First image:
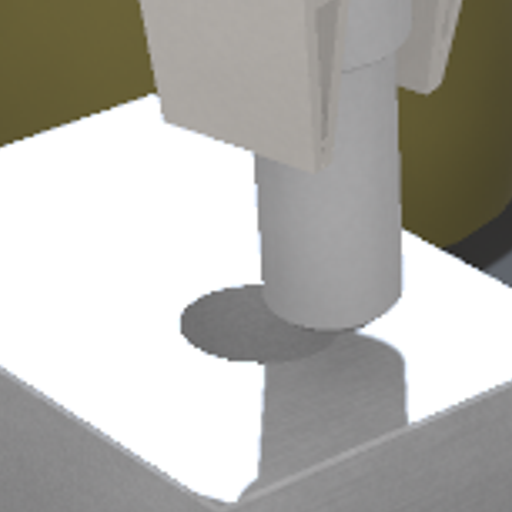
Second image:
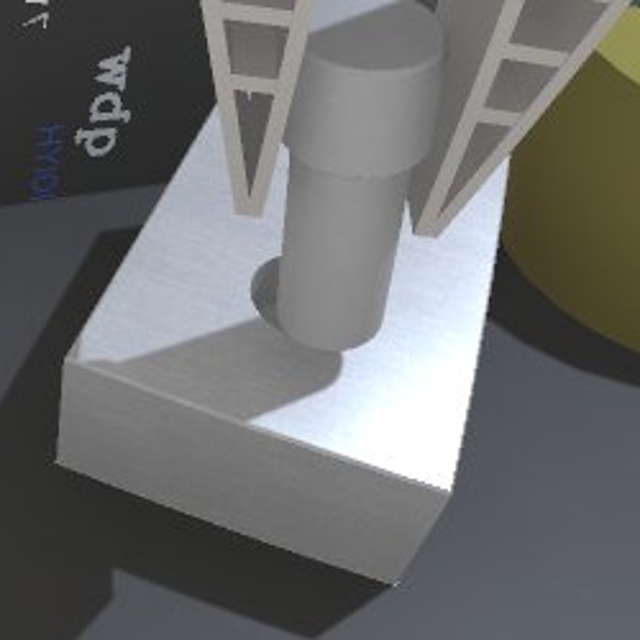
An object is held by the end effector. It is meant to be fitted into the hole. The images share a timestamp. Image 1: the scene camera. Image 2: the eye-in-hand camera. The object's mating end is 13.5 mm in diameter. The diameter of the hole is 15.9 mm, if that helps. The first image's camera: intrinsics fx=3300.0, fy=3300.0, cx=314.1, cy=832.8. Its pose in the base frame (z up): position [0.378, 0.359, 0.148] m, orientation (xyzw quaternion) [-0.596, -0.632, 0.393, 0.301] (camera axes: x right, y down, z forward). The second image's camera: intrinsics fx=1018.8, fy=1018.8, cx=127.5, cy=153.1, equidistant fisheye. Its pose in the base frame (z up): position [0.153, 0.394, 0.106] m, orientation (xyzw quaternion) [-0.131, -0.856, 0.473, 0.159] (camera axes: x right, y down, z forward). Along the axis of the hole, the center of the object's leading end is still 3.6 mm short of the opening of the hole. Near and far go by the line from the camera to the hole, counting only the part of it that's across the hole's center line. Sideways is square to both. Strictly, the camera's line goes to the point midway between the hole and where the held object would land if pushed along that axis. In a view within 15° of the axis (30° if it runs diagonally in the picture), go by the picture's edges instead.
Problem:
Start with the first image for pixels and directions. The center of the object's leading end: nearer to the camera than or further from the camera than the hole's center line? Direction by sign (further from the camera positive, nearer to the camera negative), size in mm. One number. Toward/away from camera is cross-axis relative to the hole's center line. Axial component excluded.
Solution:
-2.6

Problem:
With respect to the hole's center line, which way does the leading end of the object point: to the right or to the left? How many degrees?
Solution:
Right, 4°

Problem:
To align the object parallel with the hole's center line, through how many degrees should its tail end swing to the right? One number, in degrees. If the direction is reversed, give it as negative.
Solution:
4

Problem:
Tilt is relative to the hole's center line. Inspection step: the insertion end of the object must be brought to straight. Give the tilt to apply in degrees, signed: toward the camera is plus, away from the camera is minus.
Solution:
6°

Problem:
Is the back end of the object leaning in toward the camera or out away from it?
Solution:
toward
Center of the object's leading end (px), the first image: [333, 304]
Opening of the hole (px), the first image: [259, 323]
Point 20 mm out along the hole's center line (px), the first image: [261, 134]
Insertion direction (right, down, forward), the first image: [-0.02, 0.79, 0.61]
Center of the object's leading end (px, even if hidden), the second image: [328, 320]
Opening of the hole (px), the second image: [308, 295]
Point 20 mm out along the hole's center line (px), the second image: [342, 182]
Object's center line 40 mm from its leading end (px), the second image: [363, 52]
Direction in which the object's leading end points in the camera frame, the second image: [0.04, 0.78, 0.63]
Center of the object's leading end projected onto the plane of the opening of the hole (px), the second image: [322, 338]
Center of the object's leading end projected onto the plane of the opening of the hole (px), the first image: [333, 337]
